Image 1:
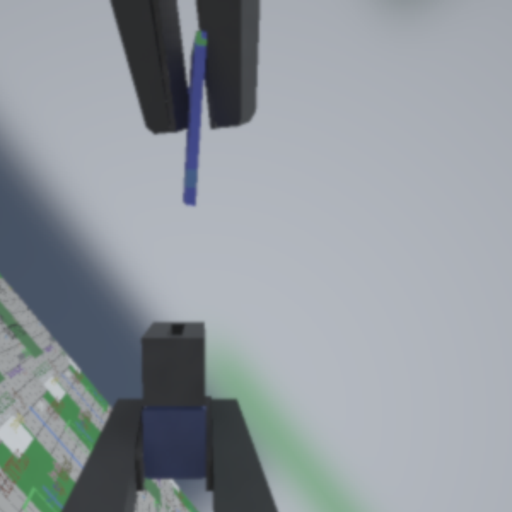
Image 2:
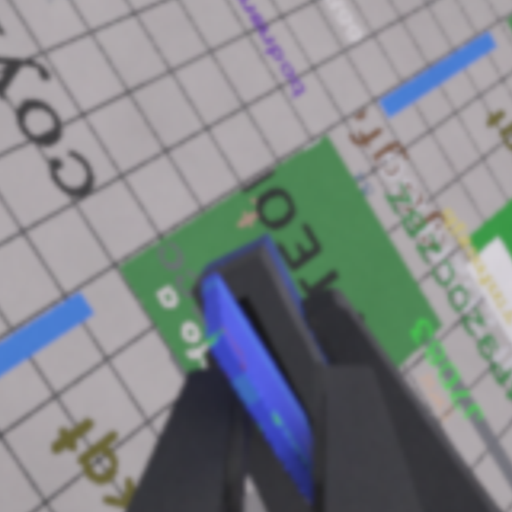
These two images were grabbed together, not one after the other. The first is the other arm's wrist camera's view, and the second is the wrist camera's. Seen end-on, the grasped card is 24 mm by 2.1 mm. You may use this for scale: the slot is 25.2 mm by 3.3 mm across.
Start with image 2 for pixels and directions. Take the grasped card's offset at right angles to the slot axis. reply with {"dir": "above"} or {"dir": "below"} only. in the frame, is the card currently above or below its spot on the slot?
{"dir": "above"}
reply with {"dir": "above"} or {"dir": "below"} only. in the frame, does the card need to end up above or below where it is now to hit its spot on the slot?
{"dir": "below"}
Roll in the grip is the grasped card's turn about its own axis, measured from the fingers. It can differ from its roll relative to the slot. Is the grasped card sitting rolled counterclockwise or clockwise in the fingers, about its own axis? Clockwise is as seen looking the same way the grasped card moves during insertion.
Counterclockwise
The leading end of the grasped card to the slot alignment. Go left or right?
Right
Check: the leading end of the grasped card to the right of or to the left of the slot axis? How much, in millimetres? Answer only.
2 mm left
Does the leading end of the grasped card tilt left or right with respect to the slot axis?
Left
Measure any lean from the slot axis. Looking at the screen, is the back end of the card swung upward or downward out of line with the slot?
downward
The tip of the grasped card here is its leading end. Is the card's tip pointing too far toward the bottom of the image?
No
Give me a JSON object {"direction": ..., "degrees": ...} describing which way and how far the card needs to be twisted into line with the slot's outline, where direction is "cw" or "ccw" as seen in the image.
{"direction": "cw", "degrees": 3.4}
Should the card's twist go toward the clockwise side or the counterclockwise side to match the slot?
clockwise
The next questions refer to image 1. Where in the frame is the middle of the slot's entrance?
[176, 328]
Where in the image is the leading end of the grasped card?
[188, 204]
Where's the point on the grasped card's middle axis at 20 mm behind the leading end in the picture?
[194, 106]
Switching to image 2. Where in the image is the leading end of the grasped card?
[255, 349]
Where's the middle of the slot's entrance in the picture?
[274, 368]
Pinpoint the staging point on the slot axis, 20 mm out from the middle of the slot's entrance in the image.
[269, 400]
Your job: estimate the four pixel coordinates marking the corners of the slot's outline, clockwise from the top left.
[229, 303], [247, 294], [318, 431], [300, 440]
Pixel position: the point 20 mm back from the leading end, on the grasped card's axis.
[264, 394]
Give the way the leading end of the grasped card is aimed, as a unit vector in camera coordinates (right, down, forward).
[-0.05, -0.31, 0.95]
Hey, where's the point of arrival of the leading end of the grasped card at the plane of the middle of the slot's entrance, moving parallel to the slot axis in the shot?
[264, 312]
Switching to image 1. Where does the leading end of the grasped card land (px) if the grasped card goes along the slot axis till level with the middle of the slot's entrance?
[189, 324]
